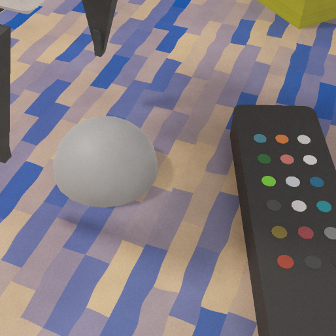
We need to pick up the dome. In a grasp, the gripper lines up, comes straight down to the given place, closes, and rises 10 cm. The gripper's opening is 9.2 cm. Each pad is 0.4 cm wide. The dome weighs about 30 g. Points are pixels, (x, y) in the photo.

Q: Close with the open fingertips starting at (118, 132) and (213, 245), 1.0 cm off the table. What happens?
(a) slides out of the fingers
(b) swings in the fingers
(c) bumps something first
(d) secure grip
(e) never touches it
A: c
